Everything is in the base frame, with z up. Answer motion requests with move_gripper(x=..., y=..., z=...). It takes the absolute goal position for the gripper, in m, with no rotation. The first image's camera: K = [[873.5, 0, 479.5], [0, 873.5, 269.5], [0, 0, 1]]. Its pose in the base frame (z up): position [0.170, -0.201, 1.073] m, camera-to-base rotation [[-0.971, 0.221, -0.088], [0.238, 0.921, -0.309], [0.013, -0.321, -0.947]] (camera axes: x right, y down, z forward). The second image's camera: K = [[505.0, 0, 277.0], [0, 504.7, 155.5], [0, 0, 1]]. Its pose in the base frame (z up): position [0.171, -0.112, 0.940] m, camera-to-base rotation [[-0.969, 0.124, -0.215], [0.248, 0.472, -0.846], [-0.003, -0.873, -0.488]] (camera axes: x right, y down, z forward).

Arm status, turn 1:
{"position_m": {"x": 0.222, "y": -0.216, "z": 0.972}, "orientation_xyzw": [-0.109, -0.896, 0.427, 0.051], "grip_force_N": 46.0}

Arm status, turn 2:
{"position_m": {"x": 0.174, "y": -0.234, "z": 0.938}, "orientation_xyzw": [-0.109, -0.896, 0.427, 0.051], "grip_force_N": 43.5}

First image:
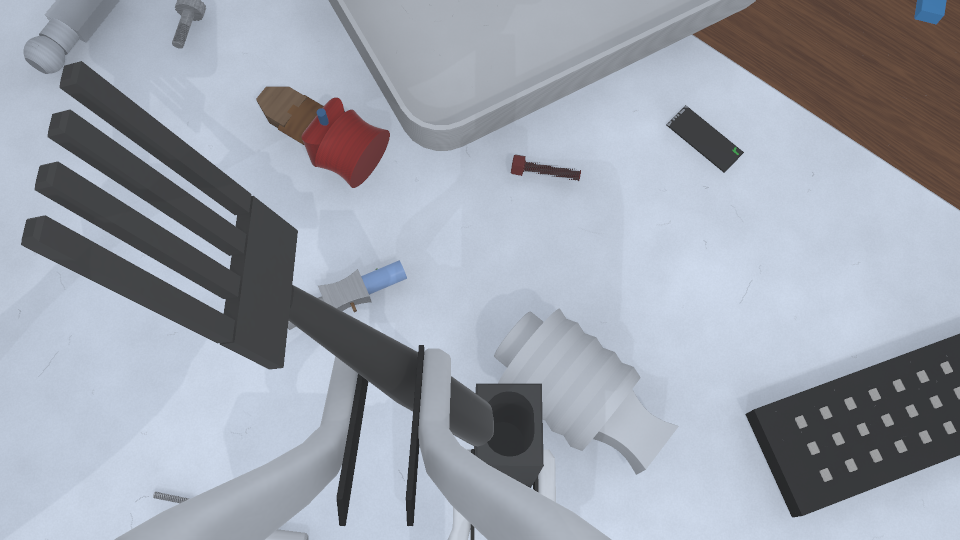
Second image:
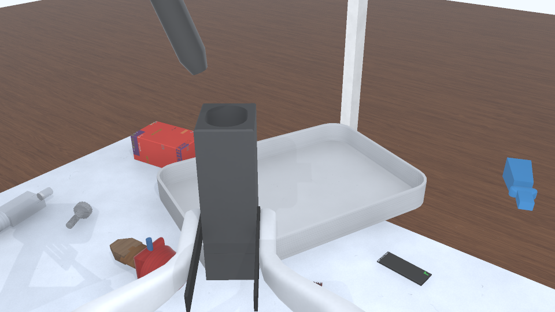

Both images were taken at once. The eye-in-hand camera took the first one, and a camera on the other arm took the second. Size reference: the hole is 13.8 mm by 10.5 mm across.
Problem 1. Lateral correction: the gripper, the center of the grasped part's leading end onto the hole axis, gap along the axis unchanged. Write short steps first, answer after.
Now at {"x": 0.174, "y": -0.234, "z": 0.938}
Move by {"x": -0.006, "y": -0.002, "z": 0.000}
x: 0.174 - 0.006 = 0.168
y: -0.234 - 0.002 = -0.236
z: 0.938 + 0.000 = 0.938
So: move_gripper(x=0.168, y=-0.236, z=0.938)
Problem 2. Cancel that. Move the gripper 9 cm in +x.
move_gripper(x=0.264, y=-0.234, z=0.938)
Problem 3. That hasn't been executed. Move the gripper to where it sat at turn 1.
move_gripper(x=0.222, y=-0.216, z=0.972)
